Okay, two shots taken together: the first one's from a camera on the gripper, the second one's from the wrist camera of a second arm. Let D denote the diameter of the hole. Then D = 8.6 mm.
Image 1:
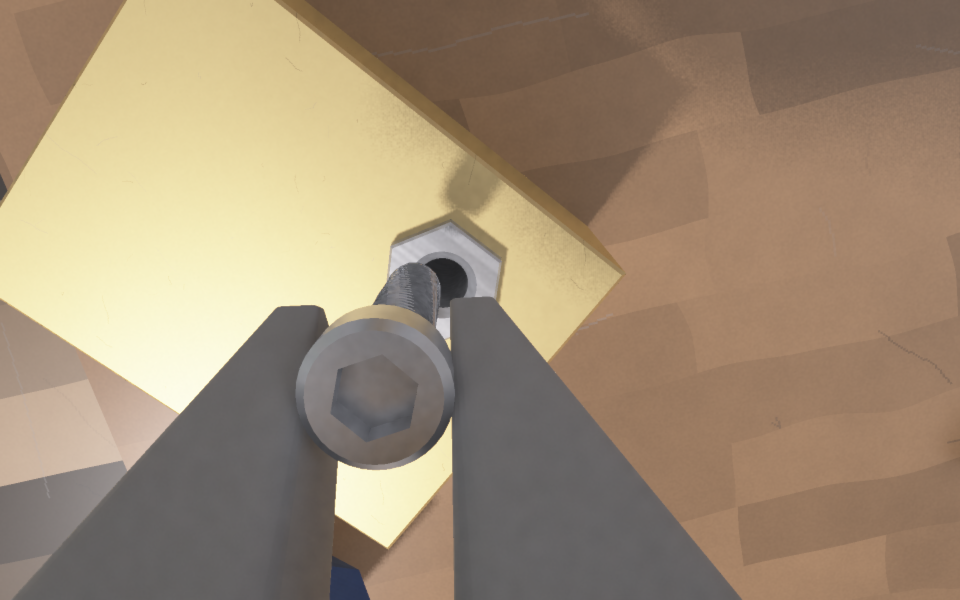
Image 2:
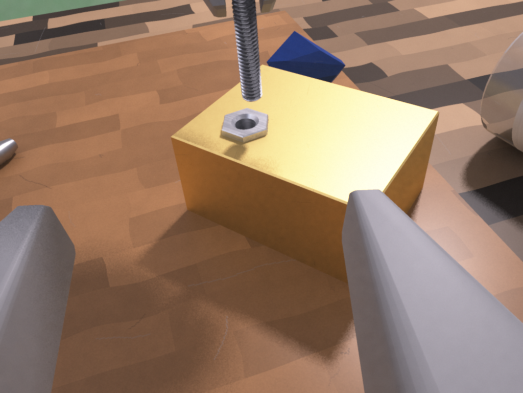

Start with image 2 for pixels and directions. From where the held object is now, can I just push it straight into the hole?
Not yet. Swing the held object's back end 6 deg away from the camera, pivoting on its tip. Move the held object 4 mm left and 3 mm away from the camera. Then guide it straight in.
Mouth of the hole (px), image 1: (442, 285)
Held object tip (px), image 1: (414, 289)
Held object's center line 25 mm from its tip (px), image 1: (400, 325)
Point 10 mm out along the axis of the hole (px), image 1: (440, 303)
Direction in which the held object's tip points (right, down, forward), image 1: [-0.03, -0.18, 0.98]
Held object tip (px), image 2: (252, 96)
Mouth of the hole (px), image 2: (245, 121)
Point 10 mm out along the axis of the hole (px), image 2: (243, 100)
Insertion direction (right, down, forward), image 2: [0.06, 0.73, 0.68]
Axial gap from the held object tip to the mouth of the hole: 13 mm
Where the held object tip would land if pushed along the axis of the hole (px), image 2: (254, 125)
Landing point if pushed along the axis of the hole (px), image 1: (419, 266)
